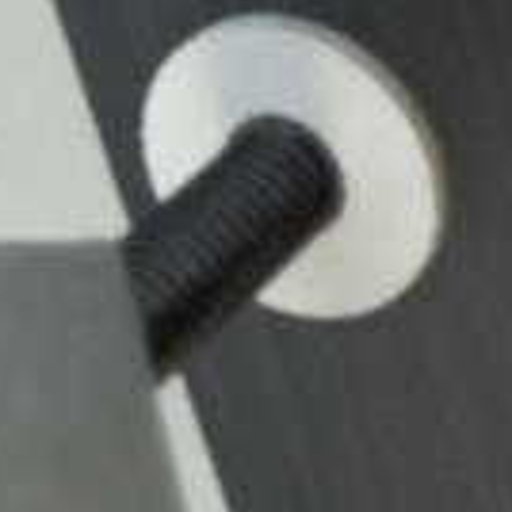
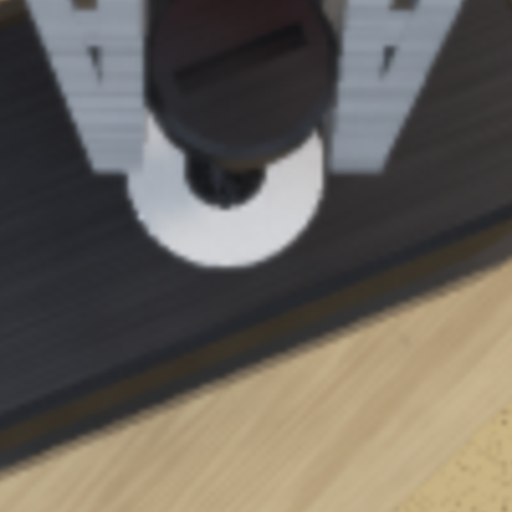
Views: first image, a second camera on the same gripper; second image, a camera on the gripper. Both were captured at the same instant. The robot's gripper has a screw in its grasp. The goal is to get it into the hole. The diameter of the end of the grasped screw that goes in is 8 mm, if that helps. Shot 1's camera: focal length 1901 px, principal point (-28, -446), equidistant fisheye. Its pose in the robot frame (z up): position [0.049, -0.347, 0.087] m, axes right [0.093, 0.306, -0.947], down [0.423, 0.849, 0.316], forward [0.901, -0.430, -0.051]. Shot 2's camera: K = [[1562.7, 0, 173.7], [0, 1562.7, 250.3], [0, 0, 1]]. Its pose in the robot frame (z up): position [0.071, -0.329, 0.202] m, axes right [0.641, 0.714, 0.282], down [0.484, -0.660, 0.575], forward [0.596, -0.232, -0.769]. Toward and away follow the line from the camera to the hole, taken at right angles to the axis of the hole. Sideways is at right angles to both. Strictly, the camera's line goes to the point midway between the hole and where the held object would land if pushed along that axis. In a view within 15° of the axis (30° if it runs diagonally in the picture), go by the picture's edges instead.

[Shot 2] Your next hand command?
It's lined up and straight, so slide it straight in.
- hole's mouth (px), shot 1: (283, 176)
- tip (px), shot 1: (284, 179)
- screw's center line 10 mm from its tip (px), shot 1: (198, 259)
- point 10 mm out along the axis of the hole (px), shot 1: (196, 256)
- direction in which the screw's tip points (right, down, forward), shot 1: [0.61, -0.21, 0.77]
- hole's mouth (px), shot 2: (225, 167)
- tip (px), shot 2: (225, 165)
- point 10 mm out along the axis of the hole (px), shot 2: (228, 147)
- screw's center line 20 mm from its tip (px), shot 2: (231, 121)
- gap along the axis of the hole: 0 mm
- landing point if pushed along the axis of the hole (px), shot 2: (225, 165)
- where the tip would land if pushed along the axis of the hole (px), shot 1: (286, 178)
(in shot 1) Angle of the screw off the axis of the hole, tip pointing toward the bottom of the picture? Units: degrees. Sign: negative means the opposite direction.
0
